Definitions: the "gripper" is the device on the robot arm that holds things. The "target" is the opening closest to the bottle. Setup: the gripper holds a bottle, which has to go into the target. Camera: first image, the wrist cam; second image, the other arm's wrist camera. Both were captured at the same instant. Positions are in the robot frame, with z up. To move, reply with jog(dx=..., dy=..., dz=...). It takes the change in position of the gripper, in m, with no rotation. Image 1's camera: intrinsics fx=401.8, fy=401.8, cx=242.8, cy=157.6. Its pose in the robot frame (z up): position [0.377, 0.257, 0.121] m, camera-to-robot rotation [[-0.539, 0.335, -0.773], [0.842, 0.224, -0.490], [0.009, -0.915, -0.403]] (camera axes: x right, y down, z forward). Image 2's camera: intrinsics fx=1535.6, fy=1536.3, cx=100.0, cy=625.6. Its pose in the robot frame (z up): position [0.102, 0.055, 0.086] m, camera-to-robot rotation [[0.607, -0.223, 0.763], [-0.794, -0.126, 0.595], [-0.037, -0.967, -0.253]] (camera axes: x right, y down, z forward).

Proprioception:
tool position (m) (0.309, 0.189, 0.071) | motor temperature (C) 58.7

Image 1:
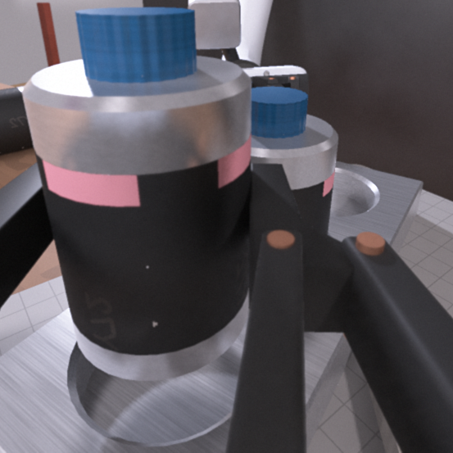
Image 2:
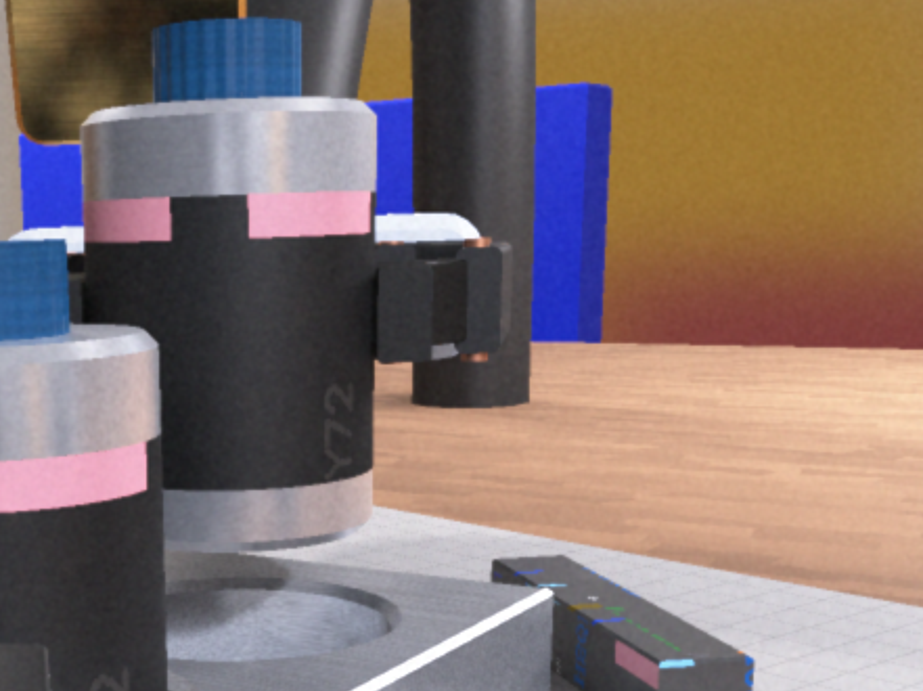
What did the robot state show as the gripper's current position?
(0.309, 0.189, 0.071)
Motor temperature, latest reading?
58.7 C
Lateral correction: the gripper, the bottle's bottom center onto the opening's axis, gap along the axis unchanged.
jog(dx=-0.001, dy=-0.001, dz=0.000)
